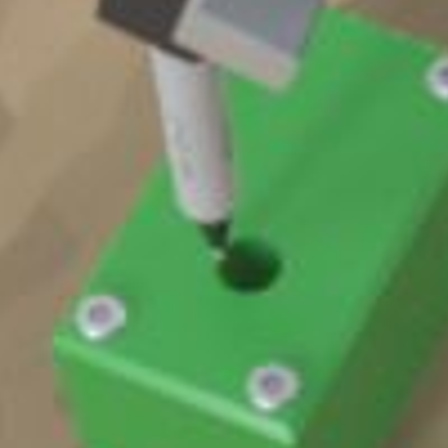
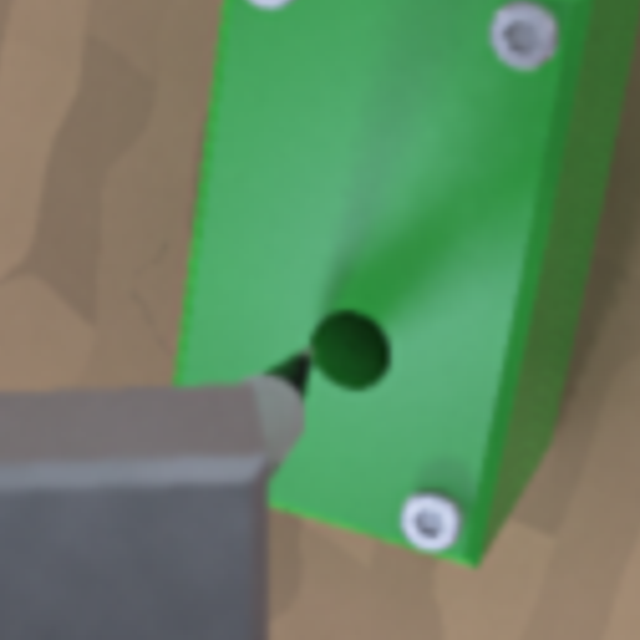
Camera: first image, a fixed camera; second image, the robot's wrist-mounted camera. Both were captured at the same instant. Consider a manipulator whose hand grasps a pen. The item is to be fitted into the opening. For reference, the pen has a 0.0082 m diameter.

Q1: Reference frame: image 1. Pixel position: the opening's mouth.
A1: [249, 265]
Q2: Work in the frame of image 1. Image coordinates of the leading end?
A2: [219, 258]
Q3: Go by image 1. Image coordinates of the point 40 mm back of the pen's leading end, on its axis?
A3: [193, 101]
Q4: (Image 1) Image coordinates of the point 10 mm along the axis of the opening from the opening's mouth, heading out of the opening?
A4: [240, 226]
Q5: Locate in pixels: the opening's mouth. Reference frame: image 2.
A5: [350, 350]
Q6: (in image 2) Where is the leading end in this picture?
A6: [312, 347]
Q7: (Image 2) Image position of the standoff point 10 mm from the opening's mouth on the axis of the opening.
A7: [320, 385]
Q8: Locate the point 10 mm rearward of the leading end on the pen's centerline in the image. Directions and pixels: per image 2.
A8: [285, 384]
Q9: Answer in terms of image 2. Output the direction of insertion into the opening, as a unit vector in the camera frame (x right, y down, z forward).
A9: [0.41, -0.46, 0.79]
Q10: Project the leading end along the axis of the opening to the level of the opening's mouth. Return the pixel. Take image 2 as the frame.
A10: [312, 347]
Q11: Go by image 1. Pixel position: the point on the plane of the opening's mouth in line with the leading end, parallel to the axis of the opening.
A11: [219, 259]
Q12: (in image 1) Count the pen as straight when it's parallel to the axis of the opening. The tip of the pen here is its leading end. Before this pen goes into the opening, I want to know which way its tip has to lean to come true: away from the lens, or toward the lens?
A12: Toward the lens
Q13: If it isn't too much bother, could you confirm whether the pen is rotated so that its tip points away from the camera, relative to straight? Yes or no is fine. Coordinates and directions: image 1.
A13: Yes
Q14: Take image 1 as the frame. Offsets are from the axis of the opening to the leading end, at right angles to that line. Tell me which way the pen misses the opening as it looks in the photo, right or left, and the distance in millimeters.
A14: Left, 4 millimeters
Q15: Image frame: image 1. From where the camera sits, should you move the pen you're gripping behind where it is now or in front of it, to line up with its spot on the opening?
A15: In front
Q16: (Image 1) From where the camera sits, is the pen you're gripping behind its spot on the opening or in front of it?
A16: Behind
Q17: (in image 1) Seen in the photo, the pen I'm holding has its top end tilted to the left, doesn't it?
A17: No
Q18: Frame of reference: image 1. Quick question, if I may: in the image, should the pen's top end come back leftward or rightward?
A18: It should come back 2° leftward.
